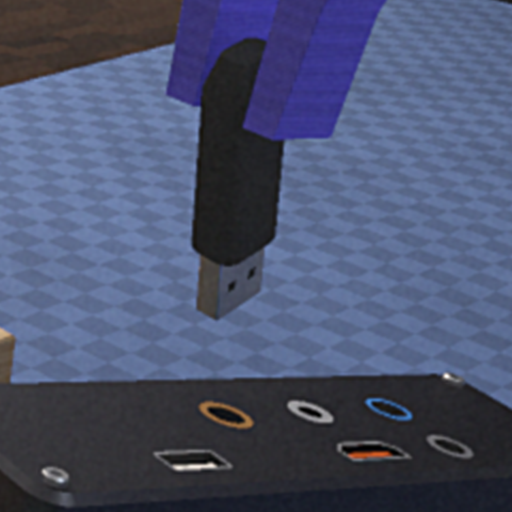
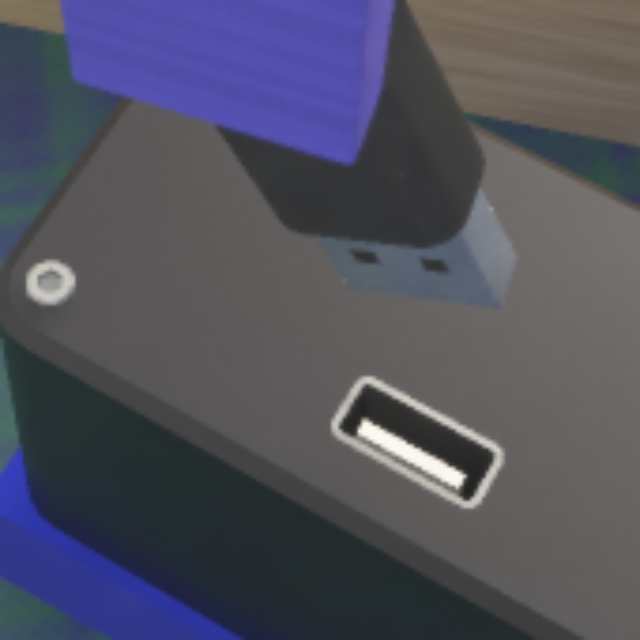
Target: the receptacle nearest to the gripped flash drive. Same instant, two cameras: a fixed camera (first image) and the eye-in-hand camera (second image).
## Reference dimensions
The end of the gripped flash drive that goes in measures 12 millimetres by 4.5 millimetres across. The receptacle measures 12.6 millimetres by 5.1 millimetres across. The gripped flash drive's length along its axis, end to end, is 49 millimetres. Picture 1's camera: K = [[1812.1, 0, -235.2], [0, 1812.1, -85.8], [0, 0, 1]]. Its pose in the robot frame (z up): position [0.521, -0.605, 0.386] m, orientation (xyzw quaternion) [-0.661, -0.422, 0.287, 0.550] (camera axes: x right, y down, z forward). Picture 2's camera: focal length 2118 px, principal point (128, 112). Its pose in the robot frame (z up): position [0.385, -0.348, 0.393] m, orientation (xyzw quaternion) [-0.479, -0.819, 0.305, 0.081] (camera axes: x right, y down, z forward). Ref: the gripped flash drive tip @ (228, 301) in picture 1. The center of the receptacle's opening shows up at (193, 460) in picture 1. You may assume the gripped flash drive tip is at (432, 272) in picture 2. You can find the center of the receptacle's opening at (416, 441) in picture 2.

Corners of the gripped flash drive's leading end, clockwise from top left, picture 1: (194, 310), (239, 280), (261, 292), (216, 322)
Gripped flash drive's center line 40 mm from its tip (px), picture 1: (244, 98)
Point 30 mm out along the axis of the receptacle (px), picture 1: (238, 297)
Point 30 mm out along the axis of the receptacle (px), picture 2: (455, 283)
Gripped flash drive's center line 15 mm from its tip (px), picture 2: (367, 164)
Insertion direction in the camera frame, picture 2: [0.02, 0.51, 0.86]
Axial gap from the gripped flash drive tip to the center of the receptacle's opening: 29.2 mm
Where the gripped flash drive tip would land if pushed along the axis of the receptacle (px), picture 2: (398, 428)
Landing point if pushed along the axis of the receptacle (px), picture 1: (183, 460)
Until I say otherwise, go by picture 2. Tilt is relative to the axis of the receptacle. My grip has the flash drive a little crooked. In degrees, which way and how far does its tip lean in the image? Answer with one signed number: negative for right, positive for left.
-23°
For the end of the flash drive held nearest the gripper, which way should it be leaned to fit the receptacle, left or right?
right
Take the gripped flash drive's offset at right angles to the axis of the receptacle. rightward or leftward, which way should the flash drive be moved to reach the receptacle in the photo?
rightward
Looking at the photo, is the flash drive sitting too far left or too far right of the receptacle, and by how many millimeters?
Too far left, 1.8 mm
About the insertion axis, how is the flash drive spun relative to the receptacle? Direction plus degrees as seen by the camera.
CCW 11°
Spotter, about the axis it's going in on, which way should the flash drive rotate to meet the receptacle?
Clockwise
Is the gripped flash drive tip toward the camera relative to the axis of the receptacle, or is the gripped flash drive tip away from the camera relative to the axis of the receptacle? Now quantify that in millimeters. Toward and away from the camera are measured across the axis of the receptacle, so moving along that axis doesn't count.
Away, 0.8 mm
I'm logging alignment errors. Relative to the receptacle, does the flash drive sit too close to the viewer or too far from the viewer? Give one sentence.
It sits too far from the viewer.
